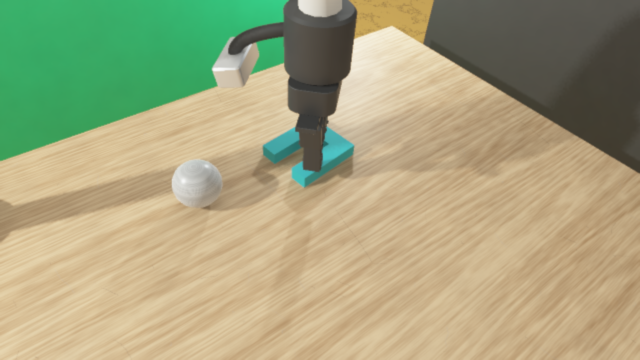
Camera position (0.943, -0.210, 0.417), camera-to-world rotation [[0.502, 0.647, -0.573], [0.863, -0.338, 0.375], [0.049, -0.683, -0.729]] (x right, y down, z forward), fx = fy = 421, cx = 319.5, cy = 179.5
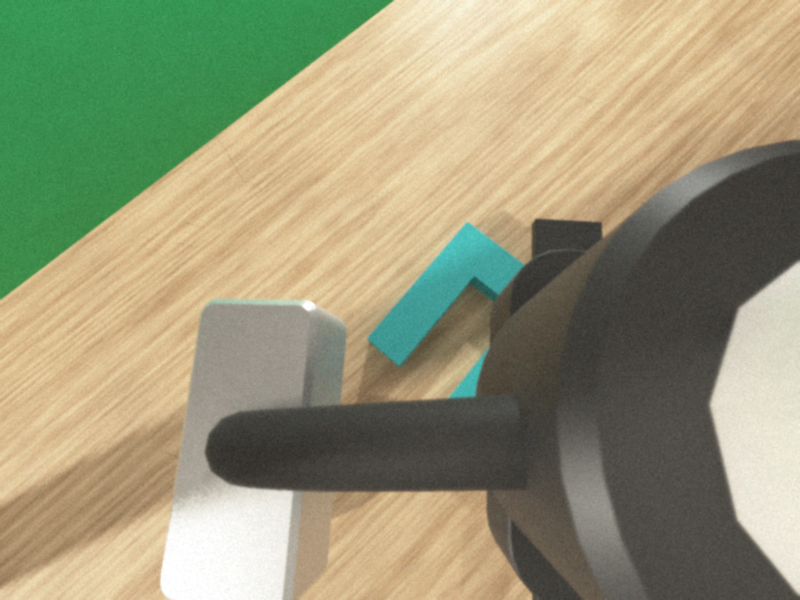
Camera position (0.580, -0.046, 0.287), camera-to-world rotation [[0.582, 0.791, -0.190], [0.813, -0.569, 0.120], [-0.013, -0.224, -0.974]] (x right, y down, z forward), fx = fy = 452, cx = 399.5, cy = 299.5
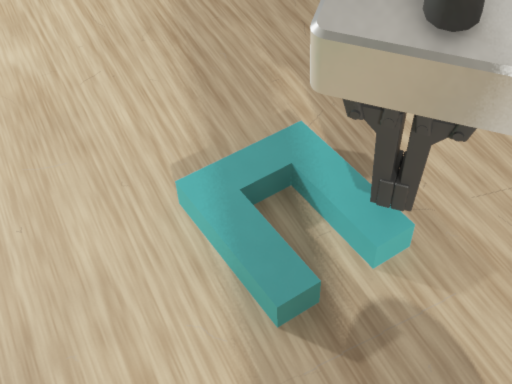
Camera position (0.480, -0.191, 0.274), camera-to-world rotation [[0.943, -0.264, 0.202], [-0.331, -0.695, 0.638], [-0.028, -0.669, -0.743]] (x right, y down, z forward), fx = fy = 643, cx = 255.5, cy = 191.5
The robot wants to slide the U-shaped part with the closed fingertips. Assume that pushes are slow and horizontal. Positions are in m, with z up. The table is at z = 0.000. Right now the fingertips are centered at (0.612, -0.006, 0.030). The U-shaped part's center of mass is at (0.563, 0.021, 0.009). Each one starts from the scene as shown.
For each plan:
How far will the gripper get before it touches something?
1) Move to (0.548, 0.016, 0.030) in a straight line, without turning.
All the way
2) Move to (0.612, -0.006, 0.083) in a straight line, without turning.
All the way
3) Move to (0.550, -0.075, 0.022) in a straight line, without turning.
All the way
